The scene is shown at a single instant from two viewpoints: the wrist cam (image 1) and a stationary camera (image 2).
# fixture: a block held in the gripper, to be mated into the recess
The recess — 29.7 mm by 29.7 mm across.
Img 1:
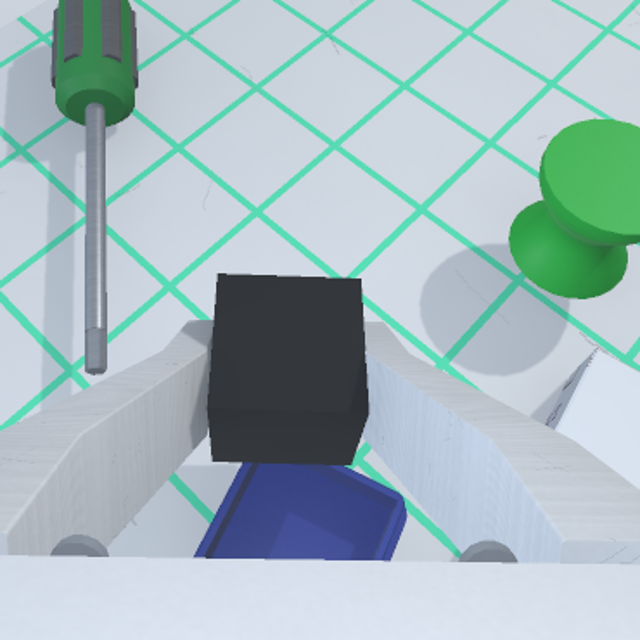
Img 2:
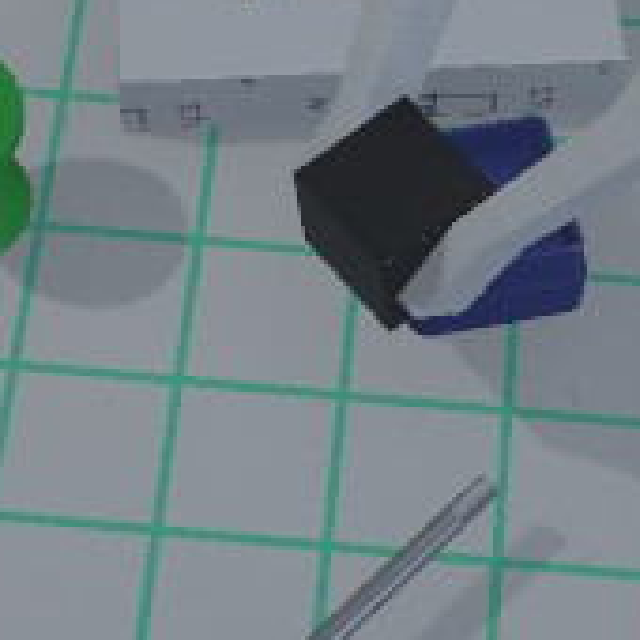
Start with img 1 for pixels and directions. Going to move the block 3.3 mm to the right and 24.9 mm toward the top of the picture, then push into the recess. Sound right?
No. That move goes the wrong way. Swing the block's top 2.5 deg to the left and 5.6 deg toward the bottom of the picture, pivoting on its lower end. Roll it 25.7 deg clockwise, as seen from its top. Shift the block 3.3 mm to the right and 24.9 mm toward the bottom of the picture. Then push it straight in.
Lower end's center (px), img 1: (282, 399)
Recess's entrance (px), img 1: (299, 535)
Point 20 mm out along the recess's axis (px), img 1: (301, 515)
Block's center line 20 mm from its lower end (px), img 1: (287, 352)
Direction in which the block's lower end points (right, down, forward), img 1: [-0.05, 0.58, 0.81]
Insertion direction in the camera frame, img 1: [0.00, 0.50, 0.87]
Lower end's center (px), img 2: (401, 246)
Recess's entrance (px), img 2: (485, 192)
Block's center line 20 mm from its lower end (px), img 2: (395, 193)
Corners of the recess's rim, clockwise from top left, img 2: (397, 143), (539, 120), (576, 242), (430, 267)
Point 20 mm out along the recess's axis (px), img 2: (493, 136)
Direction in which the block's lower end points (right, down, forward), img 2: [0.06, 0.50, 0.86]
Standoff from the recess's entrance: 8.3 mm
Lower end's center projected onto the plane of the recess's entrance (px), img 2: (399, 268)
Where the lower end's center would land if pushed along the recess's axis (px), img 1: (282, 412)
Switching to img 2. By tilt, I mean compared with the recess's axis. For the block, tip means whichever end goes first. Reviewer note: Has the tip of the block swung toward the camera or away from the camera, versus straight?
The tip has swung 2.2° away from the camera.
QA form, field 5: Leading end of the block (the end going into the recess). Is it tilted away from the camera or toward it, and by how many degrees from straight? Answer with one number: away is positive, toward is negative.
2.2°
